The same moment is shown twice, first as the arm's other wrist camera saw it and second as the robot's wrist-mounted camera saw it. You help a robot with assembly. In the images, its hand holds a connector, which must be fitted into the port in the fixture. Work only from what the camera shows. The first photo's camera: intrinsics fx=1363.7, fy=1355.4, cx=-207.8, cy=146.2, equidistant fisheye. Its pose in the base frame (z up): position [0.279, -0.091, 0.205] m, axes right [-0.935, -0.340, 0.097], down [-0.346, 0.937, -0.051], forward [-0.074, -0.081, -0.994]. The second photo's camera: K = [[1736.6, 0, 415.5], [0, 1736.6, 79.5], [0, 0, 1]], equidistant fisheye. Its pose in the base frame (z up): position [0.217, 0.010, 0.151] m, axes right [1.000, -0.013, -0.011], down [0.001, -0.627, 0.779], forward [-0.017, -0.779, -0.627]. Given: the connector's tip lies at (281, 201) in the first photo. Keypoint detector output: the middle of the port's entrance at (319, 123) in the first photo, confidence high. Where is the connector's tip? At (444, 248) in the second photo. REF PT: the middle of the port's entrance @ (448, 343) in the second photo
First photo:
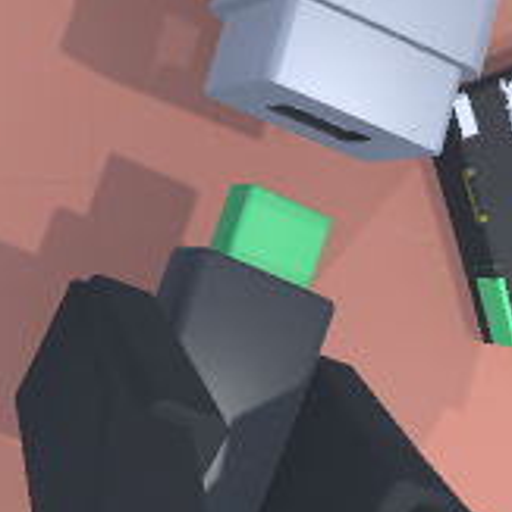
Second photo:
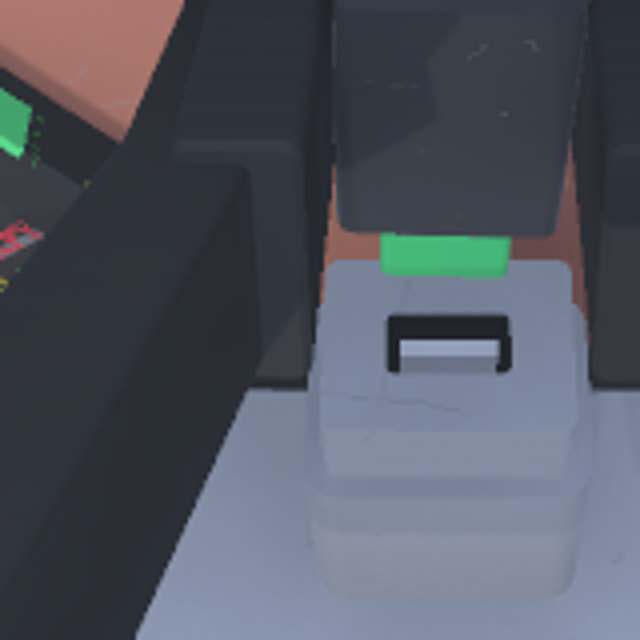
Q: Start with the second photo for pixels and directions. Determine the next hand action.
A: Move the connector 4.4 mm towards the camera. Then push it straight in.
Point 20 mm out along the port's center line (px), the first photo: (264, 300)
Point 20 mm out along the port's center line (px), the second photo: (449, 216)
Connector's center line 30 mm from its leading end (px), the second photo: (458, 18)
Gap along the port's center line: 8.6 mm
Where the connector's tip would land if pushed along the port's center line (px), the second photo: (444, 301)
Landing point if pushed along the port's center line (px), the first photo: (304, 127)
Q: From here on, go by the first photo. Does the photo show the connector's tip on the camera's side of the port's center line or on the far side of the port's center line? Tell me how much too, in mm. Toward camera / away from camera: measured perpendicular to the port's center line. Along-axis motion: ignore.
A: Far side, 4.1 mm
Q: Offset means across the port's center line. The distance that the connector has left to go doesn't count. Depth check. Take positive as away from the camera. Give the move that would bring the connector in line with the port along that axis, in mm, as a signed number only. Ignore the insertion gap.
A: -4.1
